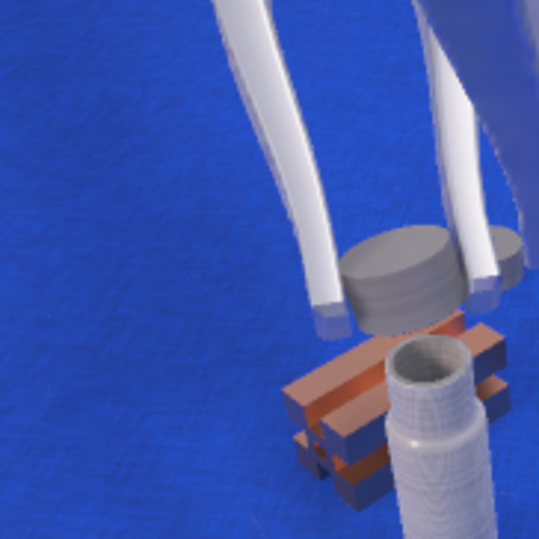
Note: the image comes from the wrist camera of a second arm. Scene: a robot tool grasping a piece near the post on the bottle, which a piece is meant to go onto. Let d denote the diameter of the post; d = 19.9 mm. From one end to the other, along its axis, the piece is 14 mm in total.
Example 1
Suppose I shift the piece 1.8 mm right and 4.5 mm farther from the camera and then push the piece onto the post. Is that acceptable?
No. Tilt the piece's top 10° right and 12° closer to the camera, pivoting on its lower end. Then make that move, and guide it straight on.
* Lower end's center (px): (412, 308)
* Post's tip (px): (428, 359)
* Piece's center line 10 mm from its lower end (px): (398, 266)
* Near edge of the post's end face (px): (431, 387)
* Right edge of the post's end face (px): (471, 353)
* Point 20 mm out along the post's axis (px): (418, 288)
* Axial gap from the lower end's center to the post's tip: 18.2 mm
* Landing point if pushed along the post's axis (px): (421, 372)
